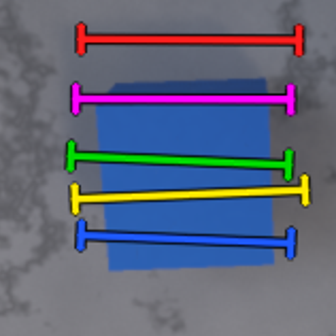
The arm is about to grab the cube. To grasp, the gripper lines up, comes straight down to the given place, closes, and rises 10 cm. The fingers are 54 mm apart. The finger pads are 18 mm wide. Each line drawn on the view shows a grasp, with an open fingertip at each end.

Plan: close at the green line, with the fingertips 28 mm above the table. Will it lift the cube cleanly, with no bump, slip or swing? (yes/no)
yes
